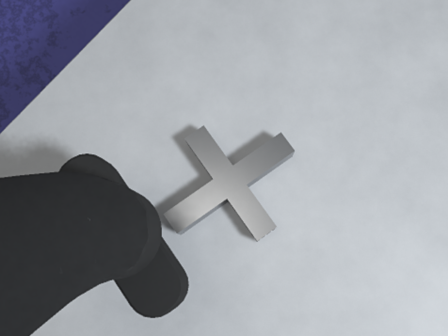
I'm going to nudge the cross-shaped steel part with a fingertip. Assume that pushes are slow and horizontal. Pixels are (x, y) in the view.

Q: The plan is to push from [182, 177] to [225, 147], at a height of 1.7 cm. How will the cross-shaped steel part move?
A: It slides, and turns clockwise by about 25° (seen from above).
